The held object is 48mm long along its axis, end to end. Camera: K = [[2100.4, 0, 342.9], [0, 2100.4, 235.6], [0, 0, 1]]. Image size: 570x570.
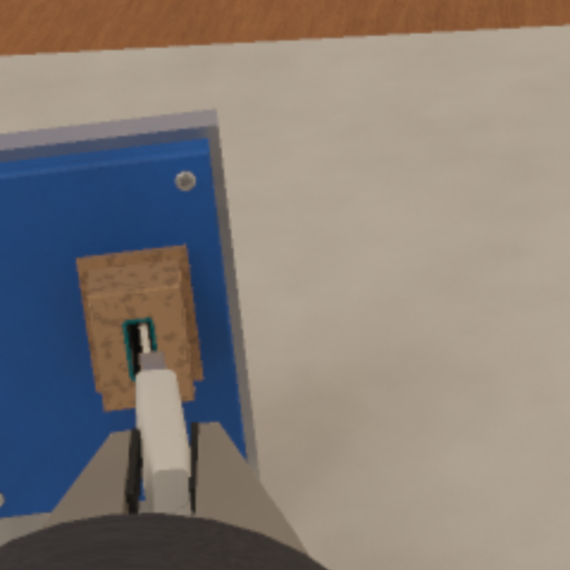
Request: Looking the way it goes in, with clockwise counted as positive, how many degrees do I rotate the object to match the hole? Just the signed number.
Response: -6

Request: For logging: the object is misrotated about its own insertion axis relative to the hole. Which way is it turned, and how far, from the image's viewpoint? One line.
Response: clockwise 6 degrees

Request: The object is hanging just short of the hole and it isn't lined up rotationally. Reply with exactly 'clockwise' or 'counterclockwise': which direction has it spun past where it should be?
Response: clockwise

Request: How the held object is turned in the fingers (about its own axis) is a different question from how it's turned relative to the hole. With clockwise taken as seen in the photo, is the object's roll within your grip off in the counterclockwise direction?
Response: No

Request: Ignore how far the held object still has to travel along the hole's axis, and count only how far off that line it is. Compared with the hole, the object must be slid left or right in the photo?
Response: Left

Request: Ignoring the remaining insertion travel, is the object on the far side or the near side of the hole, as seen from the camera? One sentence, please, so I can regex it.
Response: It is on the far side.

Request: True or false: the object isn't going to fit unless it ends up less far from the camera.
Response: True

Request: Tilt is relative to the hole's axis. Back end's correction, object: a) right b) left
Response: b

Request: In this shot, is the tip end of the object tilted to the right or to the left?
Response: It's tilted to the left.

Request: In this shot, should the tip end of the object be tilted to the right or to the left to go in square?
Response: It should be tilted to the right.
